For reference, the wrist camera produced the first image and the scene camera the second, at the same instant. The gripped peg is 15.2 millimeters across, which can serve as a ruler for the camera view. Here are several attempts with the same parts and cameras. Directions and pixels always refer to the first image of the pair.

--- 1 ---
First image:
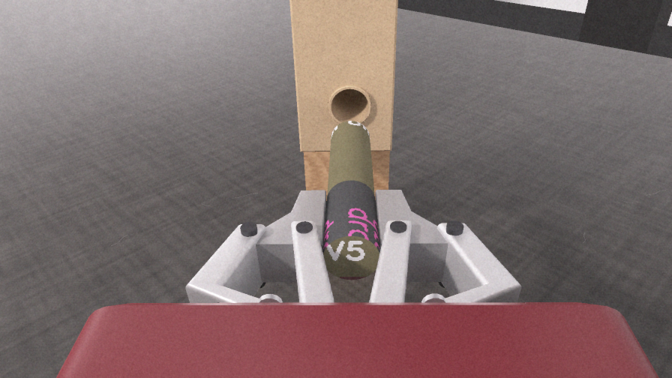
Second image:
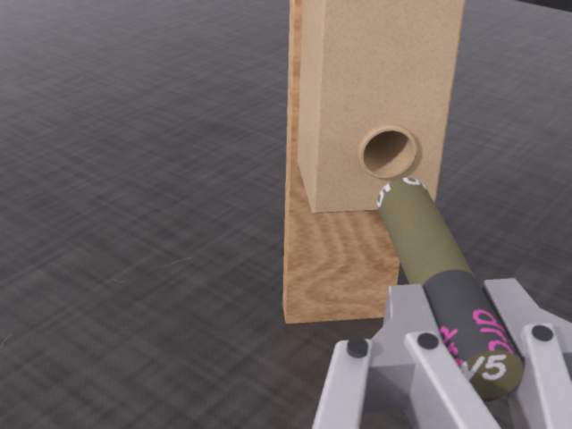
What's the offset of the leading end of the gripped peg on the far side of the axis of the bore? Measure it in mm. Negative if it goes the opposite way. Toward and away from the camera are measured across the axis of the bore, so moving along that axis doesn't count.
+5.2

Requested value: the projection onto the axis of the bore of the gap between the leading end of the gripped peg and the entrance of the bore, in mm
19.4 mm

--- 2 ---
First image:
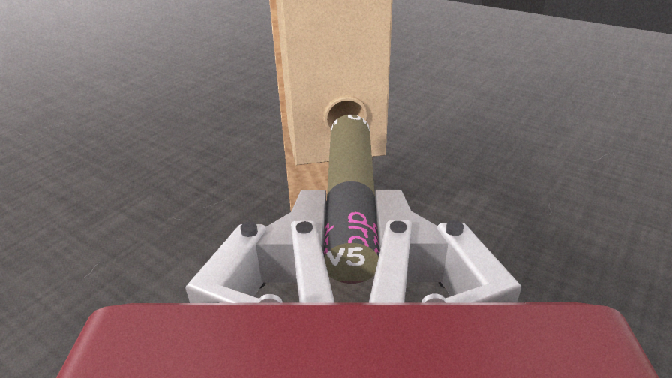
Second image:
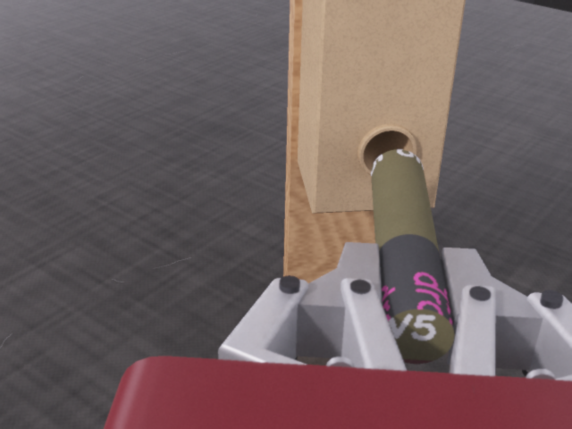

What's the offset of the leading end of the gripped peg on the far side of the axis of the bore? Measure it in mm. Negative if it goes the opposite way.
-1.6

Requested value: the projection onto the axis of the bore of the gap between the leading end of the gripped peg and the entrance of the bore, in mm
14.5 mm

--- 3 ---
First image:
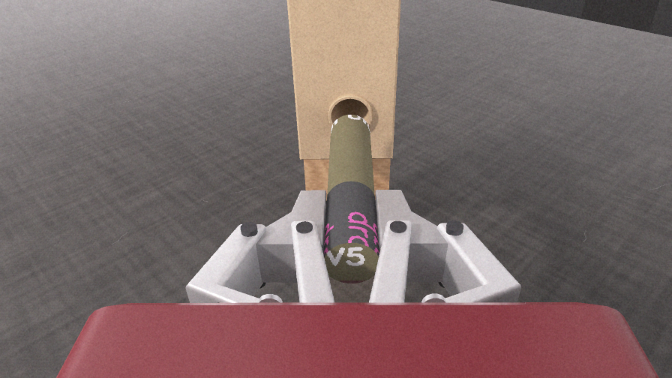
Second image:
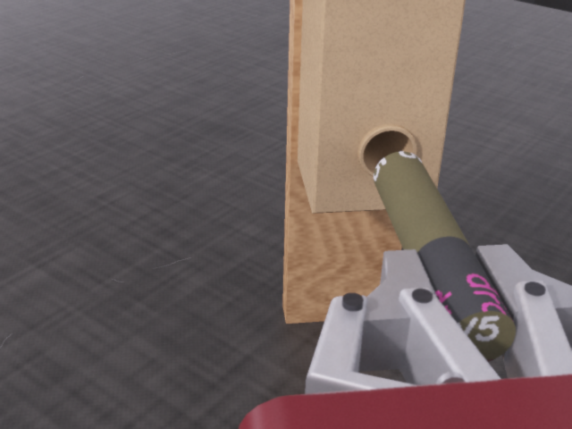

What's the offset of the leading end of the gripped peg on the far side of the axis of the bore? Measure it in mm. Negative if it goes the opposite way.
0.0

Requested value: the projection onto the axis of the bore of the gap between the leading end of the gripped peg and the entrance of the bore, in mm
13.1 mm

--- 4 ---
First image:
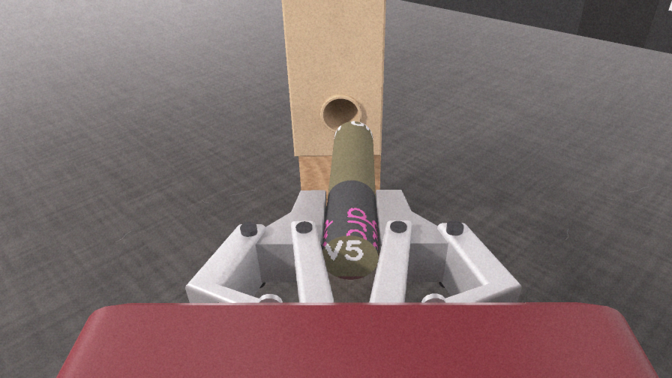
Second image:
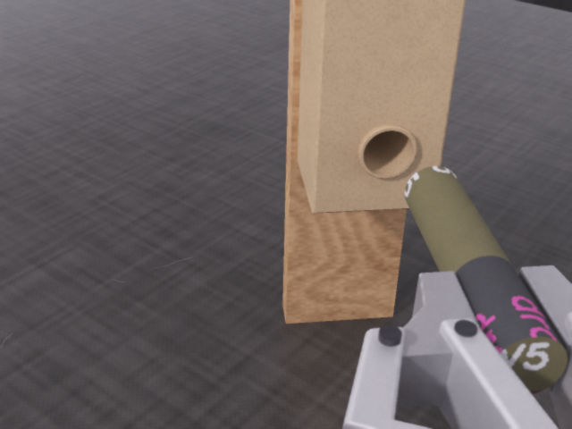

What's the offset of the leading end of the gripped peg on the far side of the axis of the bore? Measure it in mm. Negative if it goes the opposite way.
-2.9

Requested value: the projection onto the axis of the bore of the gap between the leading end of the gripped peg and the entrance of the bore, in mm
27.7 mm
